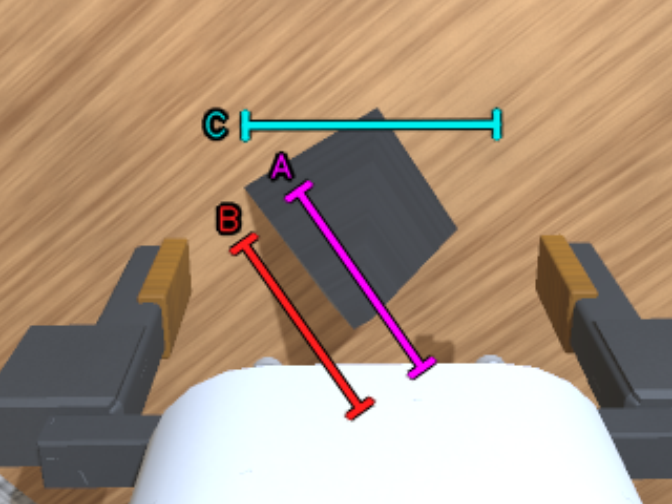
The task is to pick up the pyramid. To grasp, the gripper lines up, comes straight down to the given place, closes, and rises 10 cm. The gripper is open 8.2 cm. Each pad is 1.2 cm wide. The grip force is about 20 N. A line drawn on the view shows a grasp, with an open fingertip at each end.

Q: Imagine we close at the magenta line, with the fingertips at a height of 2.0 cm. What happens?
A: It's held firmly, and lifts cleanly.
